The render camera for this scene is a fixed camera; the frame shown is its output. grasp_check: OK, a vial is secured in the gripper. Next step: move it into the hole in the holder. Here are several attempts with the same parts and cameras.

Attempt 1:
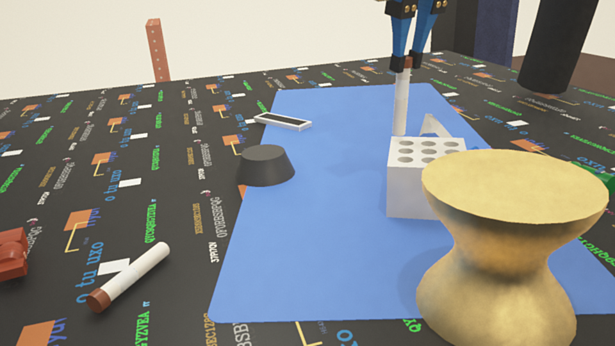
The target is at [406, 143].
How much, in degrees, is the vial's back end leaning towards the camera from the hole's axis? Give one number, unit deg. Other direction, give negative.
0
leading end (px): [398, 134]
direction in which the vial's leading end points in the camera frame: [0.02, 0.91, 0.42]

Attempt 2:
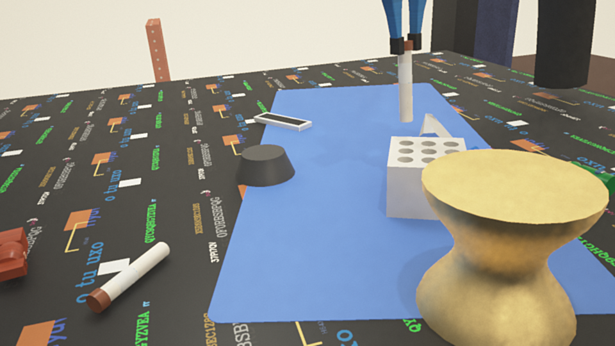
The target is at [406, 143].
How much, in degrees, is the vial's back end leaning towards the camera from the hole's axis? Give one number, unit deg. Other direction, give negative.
-6
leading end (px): [406, 121]
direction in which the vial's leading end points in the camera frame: [0.09, 0.95, 0.30]

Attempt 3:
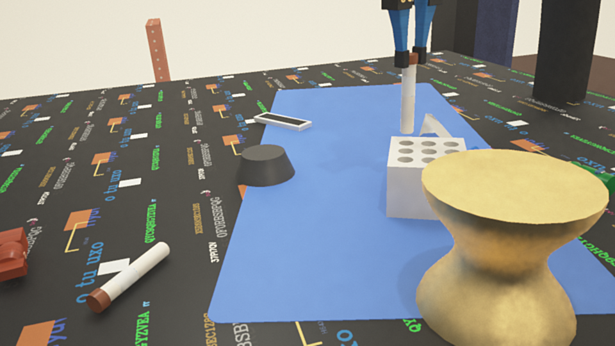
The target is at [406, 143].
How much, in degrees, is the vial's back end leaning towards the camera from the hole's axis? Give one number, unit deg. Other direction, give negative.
0
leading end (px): [406, 132]
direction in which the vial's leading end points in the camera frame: [0.06, 0.91, 0.41]
